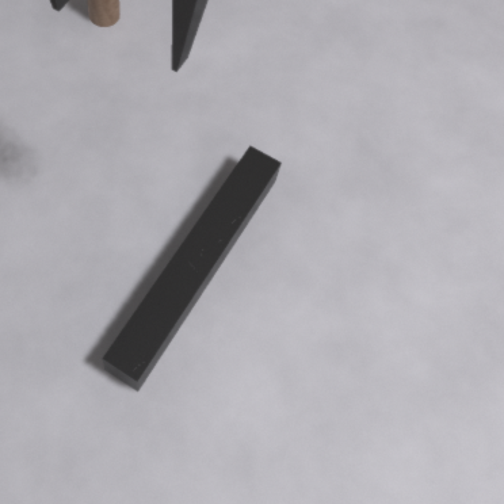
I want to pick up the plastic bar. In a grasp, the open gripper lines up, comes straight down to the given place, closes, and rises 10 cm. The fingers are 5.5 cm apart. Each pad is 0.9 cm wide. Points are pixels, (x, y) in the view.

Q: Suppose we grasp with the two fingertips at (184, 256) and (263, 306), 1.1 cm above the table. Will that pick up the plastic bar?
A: No.
